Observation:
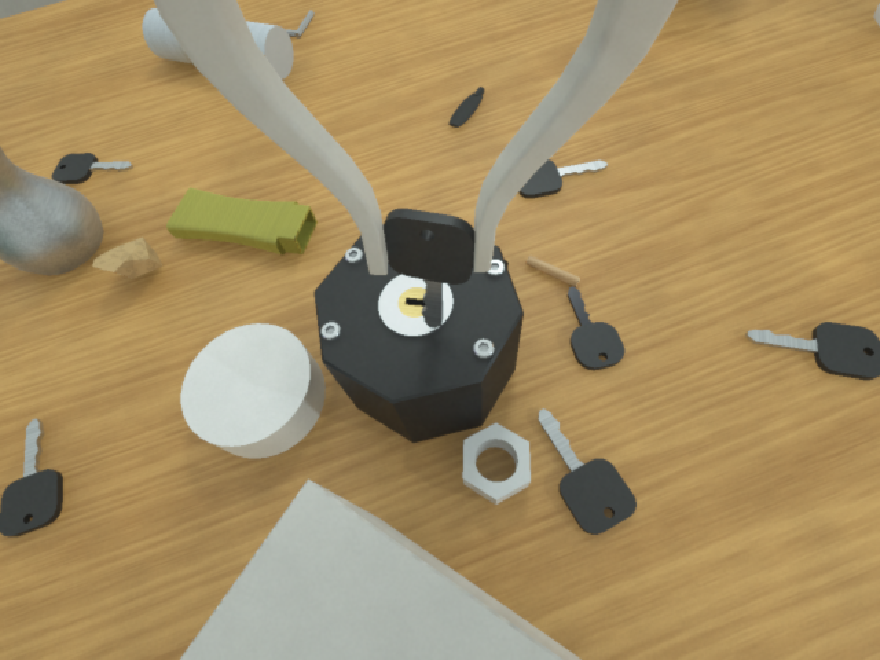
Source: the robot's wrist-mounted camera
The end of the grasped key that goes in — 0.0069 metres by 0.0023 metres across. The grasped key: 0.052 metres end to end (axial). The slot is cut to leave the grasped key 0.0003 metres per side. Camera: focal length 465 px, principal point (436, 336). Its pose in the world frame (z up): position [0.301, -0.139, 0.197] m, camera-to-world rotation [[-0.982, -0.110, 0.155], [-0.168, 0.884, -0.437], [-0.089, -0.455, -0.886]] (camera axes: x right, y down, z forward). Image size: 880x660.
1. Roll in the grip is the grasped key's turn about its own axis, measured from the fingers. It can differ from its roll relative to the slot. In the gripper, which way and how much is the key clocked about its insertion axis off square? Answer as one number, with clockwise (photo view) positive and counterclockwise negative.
14°
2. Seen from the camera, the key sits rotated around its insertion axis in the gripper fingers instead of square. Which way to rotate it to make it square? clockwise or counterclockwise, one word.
counterclockwise
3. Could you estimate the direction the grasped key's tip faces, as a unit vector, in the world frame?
[0.06, 0.06, -1.00]
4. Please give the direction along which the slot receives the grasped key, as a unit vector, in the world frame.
[0.00, 0.00, -1.00]
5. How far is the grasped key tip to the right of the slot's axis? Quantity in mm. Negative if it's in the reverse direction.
+4.1
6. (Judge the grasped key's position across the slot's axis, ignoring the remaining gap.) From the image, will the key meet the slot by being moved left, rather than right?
Yes
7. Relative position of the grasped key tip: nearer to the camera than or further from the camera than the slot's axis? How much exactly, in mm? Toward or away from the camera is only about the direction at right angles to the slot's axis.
nearer, 12.1 mm
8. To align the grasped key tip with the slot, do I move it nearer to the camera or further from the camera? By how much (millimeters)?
further, 12.1 mm
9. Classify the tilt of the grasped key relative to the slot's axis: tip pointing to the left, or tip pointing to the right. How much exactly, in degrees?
left, 5°
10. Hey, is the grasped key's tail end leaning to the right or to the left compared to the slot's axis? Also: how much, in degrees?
right, 5°
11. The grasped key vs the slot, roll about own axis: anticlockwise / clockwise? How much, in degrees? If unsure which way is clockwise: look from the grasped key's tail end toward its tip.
clockwise, 3°
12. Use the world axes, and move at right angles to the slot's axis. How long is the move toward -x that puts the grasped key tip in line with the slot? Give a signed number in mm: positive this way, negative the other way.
-8.3
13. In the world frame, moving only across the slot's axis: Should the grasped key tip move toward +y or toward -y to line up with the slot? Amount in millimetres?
-y, 9.7 mm
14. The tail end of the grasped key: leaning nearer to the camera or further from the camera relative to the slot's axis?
further
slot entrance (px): (415, 302)
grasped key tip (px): (432, 325)
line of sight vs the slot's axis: 32°
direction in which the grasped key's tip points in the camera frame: [0.01, 0.50, 0.86]
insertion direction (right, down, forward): [0.09, 0.46, 0.89]
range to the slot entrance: 16.9 cm
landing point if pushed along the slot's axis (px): (433, 328)
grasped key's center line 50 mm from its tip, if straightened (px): (413, 229)
